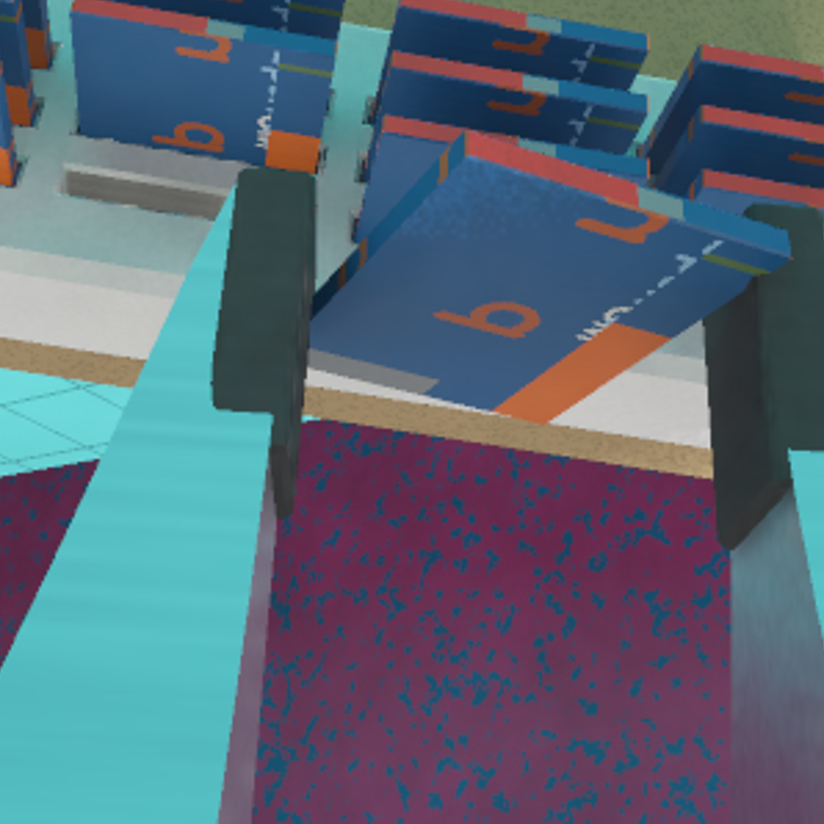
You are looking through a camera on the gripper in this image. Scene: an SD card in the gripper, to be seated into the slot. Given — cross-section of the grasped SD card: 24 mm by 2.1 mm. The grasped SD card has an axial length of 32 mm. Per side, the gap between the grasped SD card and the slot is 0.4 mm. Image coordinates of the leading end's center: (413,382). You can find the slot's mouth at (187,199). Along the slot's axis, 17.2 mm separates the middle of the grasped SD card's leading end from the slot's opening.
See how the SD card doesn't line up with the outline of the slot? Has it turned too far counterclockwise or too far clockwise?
counterclockwise
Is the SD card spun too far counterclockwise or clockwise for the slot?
Counterclockwise
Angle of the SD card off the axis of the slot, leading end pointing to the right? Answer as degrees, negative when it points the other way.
-17
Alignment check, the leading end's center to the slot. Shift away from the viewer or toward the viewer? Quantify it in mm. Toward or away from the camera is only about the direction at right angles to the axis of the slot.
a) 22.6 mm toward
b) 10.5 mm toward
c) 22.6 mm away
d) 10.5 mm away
c
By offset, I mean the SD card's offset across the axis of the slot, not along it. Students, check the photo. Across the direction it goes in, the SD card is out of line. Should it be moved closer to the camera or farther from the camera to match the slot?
Farther
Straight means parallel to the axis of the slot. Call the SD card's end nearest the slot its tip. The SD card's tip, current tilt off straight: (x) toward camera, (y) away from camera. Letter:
x
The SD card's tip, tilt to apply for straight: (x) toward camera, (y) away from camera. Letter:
y
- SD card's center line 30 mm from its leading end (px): (618,209)
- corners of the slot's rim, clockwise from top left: (65,166), (312,207), (308,232), (58,191)
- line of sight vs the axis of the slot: 30°
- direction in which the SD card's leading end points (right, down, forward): [-0.43, 0.49, 0.76]
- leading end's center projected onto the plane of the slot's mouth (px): (383,454)
